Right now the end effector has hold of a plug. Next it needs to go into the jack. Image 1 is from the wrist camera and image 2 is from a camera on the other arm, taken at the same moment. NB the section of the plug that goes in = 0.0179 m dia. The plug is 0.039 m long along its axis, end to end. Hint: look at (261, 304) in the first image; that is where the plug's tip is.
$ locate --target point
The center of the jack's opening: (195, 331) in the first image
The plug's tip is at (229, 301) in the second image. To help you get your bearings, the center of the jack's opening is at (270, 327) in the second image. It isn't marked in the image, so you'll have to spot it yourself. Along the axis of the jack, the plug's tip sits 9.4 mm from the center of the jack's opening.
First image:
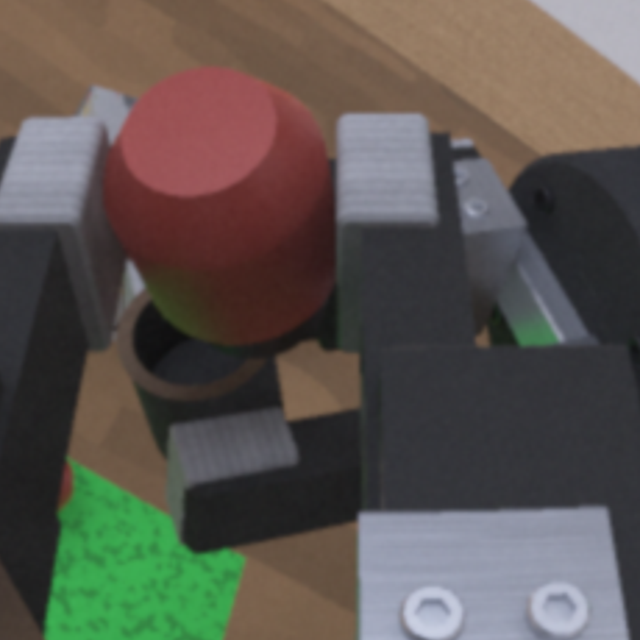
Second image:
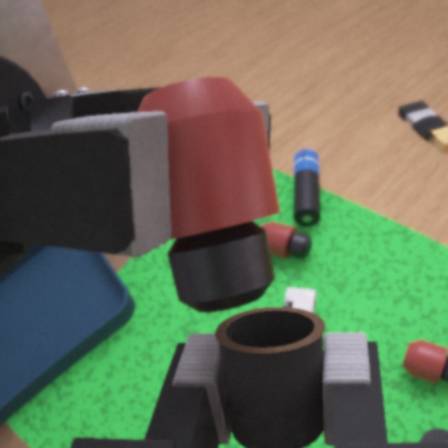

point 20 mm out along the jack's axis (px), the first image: (172, 238)
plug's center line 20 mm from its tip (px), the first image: (232, 226)
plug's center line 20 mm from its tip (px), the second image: (206, 192)
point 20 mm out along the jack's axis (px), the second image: (263, 231)
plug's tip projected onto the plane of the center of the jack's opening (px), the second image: (234, 348)
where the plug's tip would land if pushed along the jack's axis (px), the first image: (268, 345)

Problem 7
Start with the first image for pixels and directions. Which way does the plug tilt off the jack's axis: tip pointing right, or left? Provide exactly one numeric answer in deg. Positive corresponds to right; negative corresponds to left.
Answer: 6

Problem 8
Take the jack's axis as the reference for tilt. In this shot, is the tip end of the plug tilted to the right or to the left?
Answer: It's tilted to the right.

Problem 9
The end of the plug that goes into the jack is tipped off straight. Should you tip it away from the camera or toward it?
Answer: toward

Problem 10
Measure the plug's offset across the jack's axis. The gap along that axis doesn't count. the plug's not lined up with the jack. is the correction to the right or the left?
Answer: to the left

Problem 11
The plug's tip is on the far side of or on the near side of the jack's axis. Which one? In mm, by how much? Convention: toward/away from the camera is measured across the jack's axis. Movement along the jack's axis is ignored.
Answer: near side, 4.8 mm

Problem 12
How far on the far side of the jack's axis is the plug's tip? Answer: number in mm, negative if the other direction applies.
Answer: -4.8

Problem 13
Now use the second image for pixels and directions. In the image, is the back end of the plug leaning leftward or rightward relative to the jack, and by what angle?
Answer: Leftward, 7°

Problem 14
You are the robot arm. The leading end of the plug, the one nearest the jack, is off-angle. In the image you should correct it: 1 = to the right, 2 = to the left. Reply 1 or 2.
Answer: 2
